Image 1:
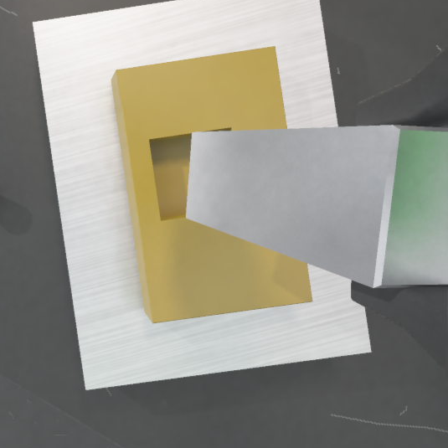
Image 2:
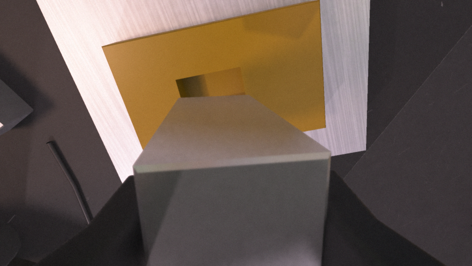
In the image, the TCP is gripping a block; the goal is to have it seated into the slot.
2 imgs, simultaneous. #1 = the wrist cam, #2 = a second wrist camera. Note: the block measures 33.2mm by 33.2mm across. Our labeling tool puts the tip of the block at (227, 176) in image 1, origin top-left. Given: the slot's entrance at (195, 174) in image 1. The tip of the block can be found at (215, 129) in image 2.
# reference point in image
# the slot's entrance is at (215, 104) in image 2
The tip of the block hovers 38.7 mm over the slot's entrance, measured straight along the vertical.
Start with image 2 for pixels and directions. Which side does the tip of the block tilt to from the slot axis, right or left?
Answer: left
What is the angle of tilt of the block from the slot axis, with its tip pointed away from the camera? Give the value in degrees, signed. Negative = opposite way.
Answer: 11
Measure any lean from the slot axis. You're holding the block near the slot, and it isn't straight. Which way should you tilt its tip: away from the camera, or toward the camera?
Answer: toward
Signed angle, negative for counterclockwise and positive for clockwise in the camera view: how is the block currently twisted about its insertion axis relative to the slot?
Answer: 10°
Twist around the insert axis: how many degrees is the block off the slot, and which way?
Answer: 10°, clockwise
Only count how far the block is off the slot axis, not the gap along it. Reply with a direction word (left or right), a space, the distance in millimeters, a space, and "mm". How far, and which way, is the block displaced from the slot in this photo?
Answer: right 2 mm
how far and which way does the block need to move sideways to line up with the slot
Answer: 2 mm left
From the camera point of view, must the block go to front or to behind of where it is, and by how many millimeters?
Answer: To behind, 1 mm
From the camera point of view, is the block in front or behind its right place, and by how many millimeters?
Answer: In front, 1 mm
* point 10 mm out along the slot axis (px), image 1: (202, 173)
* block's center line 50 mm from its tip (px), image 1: (324, 190)
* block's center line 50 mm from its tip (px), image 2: (223, 169)
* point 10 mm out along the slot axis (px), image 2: (214, 110)
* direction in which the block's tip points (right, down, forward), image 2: [-0.12, -0.26, 0.96]
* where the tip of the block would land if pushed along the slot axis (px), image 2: (218, 103)
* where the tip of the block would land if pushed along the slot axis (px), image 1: (196, 179)
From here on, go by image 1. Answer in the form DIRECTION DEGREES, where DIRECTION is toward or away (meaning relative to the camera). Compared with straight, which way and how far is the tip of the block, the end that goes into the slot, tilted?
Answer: toward 10
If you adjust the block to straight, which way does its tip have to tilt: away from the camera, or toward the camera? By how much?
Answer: Away from the camera, 10 degrees
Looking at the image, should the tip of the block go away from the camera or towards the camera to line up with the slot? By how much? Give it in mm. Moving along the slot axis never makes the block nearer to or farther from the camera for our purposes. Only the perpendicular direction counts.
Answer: 0 mm
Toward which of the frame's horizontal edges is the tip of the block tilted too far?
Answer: Toward the top edge
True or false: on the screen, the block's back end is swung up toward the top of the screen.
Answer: False
